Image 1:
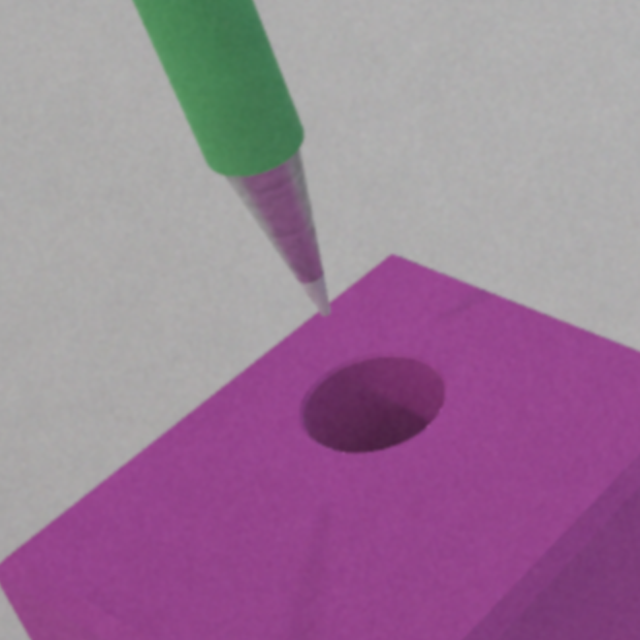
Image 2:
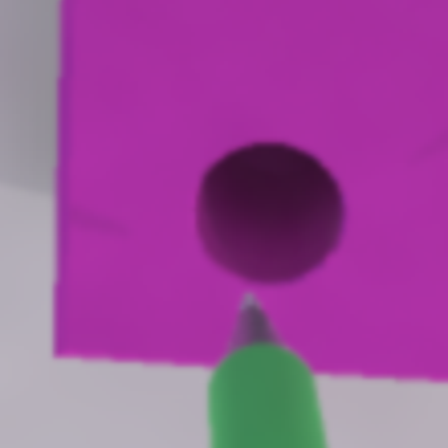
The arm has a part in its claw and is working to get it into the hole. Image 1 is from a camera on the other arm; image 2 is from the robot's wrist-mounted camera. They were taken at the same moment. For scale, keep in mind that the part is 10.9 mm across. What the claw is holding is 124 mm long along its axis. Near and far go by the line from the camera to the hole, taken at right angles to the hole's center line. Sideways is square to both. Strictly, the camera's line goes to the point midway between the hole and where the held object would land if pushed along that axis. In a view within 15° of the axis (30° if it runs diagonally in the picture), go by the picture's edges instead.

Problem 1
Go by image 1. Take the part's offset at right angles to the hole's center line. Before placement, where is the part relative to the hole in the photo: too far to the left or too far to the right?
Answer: It's too far to the left.
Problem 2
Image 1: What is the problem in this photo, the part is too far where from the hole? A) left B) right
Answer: A
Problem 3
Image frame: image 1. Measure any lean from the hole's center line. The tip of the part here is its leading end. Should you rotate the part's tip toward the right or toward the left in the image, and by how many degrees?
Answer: Toward the left, 4°
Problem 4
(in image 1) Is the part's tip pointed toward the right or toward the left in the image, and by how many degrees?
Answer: Toward the right, 4°
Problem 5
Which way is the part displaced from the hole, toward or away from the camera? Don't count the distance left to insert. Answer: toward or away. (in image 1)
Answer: away
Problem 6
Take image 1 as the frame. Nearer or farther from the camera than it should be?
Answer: farther
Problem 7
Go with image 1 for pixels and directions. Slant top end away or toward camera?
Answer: away
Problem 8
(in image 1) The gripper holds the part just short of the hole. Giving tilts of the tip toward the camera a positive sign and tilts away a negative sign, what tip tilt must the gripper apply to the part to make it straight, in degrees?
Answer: +3°
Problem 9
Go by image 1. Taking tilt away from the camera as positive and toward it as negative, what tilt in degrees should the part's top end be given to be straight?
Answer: +3°
